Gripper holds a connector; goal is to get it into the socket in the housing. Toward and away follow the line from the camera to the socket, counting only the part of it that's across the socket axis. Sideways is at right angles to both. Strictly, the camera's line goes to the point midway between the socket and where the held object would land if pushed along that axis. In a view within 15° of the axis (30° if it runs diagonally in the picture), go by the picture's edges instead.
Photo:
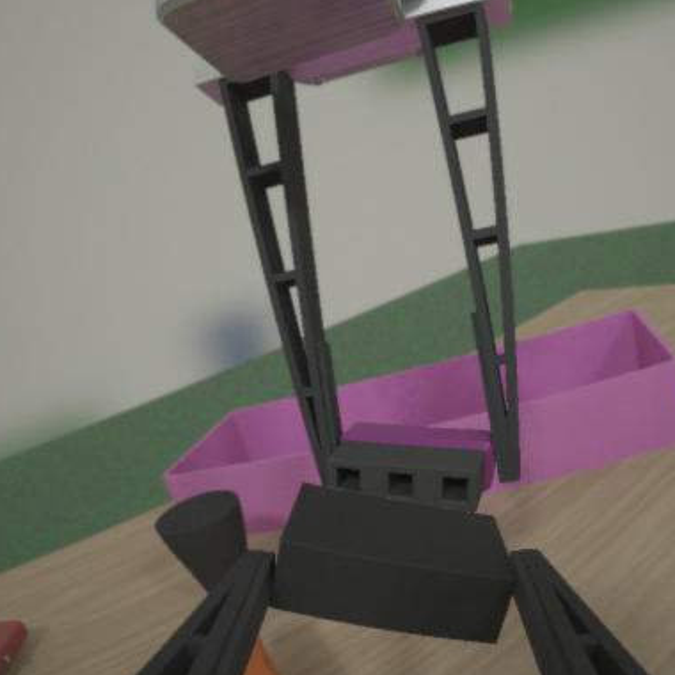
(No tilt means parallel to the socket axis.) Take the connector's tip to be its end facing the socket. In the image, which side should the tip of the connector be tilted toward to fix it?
Right
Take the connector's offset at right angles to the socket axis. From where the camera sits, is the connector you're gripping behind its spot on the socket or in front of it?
Behind
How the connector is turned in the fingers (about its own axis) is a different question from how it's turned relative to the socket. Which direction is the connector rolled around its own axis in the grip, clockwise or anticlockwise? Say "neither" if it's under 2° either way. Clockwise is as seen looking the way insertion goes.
clockwise
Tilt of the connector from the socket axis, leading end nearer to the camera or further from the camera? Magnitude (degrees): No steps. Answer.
further, 10°
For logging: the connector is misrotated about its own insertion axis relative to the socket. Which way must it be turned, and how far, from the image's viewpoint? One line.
counterclockwise 11 degrees
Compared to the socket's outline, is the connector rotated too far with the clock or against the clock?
with
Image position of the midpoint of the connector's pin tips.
[392, 506]
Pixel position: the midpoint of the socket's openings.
[399, 486]
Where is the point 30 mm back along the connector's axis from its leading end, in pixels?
[392, 575]
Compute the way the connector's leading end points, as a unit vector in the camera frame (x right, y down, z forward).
[0.02, 0.00, 1.00]
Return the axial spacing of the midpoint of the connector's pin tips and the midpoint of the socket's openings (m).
0.0062 m
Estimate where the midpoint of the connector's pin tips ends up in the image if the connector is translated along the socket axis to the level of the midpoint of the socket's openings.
[399, 494]
